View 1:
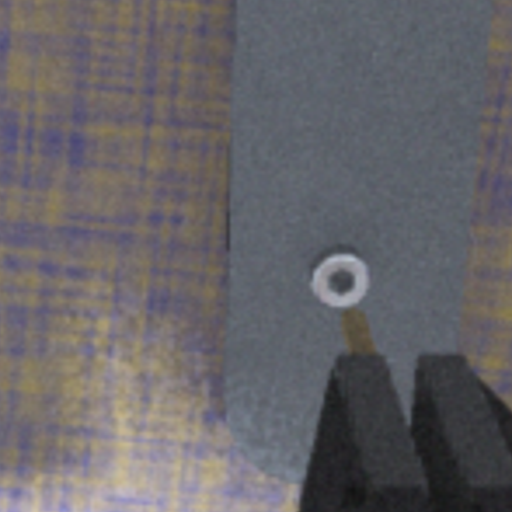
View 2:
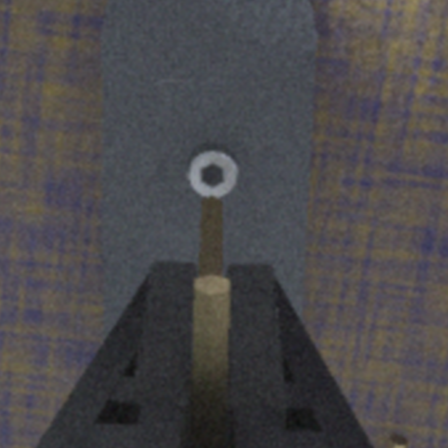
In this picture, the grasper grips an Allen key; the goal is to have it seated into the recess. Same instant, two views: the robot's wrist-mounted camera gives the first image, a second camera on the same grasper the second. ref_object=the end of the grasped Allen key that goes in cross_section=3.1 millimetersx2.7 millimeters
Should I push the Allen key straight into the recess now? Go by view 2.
Yes. It's lined up and straight, so guide it straight in.
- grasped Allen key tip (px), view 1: (352, 318)
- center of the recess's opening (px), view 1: (342, 283)
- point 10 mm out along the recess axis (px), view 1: (352, 319)
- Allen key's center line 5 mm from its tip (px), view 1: (357, 337)
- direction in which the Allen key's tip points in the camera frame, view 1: [0.01, -0.43, 0.90]
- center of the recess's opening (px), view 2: (212, 176)
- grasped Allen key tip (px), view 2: (211, 205)
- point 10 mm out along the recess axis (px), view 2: (212, 209)
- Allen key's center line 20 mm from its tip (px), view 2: (210, 285)
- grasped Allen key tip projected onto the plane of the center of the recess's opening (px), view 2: (212, 175)
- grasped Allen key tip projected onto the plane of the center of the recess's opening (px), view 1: (342, 285)
